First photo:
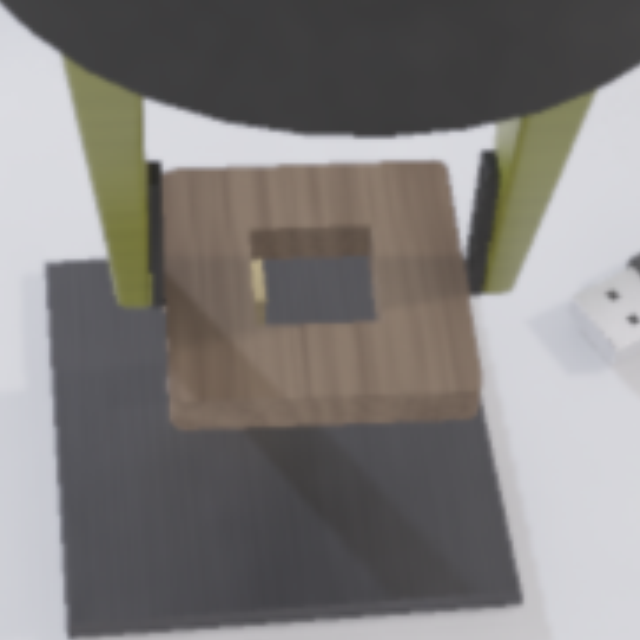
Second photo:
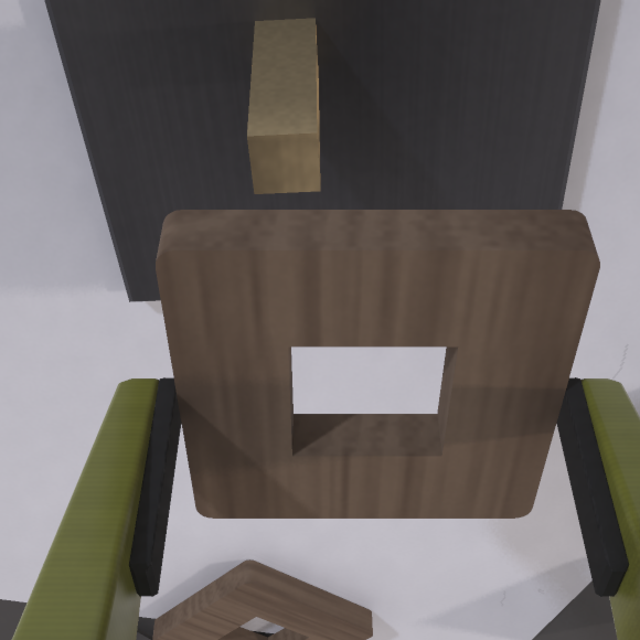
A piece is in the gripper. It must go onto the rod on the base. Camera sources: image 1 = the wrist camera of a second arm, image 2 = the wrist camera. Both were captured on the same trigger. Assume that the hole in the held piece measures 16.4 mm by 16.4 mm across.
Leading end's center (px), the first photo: (313,305)
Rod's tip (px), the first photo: (238,281)
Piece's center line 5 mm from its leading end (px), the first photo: (314,281)
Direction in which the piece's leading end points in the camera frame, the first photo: [0.01, 0.63, 0.78]
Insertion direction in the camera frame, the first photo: [0.00, 0.59, 0.81]
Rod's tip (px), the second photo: (284,164)
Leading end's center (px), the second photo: (368,362)
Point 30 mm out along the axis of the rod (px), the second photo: (279,375)
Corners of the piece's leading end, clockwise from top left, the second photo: (160,207), (591,207), (522,476), (202,476)
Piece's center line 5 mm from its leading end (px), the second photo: (369,395)
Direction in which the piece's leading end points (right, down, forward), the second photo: [0.00, -0.74, 0.67]
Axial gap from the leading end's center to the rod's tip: 14.3 mm
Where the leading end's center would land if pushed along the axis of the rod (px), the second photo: (362,273)
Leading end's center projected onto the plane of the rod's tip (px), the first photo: (307,366)
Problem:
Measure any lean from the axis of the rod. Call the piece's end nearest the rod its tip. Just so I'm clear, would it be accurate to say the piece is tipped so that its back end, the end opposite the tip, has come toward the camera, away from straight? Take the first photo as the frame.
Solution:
No
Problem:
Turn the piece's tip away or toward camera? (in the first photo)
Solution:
away
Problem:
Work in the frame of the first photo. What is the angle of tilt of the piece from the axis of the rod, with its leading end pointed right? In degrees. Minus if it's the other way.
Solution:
1
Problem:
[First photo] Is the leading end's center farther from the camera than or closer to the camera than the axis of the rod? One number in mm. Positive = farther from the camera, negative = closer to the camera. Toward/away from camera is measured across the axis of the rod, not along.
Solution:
-14.0
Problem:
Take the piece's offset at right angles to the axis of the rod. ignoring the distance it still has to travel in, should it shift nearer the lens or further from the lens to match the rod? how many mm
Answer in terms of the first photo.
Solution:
further from the lens, 14.0 mm
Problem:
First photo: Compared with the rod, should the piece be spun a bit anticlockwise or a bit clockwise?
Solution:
anticlockwise
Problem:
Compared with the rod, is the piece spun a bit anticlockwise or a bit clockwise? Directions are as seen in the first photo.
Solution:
clockwise
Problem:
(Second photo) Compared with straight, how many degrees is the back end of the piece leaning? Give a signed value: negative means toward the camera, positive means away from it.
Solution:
-2°
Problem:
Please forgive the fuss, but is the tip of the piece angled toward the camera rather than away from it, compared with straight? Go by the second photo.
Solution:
No
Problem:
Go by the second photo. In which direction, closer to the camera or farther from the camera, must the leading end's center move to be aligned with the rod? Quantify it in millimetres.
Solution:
15.3 mm closer
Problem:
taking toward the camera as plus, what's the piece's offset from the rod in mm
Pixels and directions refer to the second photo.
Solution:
-15.3 mm
